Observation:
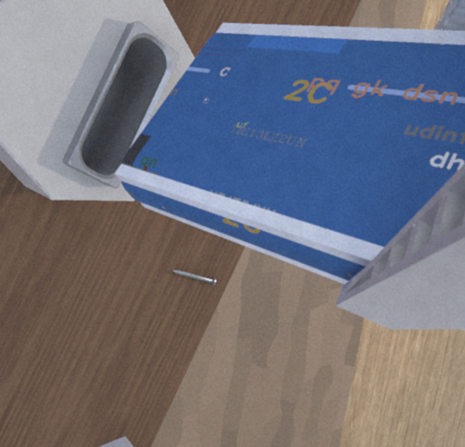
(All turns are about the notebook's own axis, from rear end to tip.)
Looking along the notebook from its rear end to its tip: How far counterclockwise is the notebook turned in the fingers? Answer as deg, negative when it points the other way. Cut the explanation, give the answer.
0.7
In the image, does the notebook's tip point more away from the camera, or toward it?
away
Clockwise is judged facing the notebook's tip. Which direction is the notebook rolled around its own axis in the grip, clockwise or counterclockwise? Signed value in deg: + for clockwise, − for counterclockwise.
0.7
